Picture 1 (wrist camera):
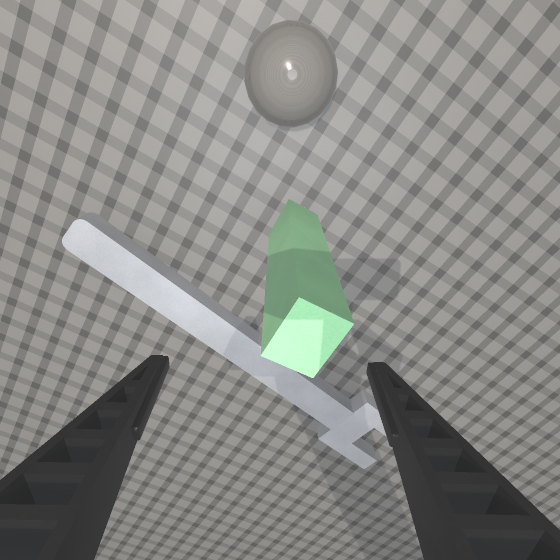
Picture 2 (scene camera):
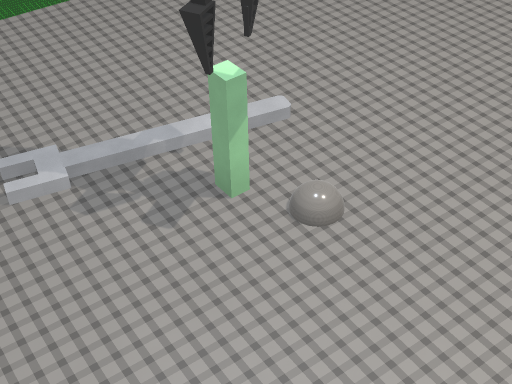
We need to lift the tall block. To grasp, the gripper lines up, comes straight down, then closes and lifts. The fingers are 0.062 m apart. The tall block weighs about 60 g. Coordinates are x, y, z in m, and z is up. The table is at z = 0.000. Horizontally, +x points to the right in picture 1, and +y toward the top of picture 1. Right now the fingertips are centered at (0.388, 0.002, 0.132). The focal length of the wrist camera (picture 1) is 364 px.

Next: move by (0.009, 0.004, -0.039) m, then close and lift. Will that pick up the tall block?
Yes.

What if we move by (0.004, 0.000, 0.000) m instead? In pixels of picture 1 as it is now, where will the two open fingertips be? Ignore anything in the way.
(182, 360) and (379, 367)

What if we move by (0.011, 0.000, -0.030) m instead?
(218, 310) and (377, 315)

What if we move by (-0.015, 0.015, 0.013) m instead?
(91, 347) and (326, 355)
